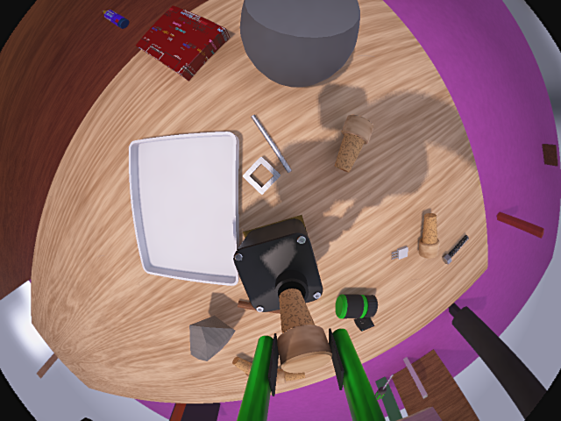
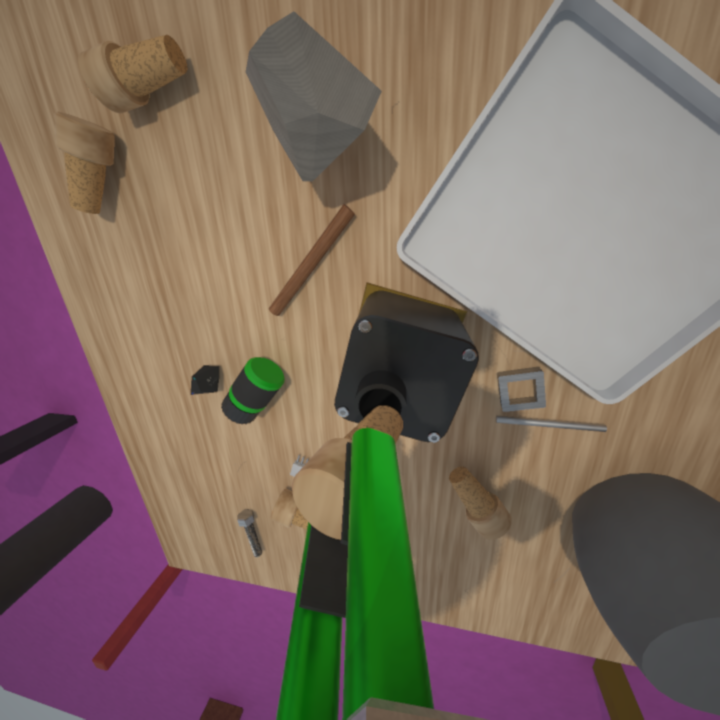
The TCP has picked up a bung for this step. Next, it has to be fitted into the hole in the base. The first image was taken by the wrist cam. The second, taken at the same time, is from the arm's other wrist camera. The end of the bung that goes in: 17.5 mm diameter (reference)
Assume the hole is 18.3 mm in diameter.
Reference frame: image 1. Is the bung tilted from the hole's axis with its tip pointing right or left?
Left
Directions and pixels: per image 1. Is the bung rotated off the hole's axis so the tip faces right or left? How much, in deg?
Left, 9 degrees
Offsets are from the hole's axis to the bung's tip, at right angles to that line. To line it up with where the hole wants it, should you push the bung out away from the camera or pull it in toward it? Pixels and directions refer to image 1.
Push out
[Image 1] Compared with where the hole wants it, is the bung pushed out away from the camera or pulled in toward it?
Pulled in
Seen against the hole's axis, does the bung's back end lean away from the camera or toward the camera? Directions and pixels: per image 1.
Away
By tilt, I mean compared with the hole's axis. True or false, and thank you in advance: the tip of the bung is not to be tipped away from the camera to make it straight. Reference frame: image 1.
False
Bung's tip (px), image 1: (290, 296)
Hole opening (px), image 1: (291, 293)
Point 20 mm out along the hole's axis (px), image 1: (292, 311)
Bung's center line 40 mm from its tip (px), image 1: (305, 354)
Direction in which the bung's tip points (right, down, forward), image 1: [-0.15, -0.41, 0.90]
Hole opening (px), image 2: (379, 407)
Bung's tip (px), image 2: (386, 421)
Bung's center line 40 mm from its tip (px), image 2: (335, 493)
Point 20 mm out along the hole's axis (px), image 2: (376, 437)
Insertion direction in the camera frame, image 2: [0.13, -0.40, 0.91]
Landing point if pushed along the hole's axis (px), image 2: (387, 409)
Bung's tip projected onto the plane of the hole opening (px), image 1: (289, 289)
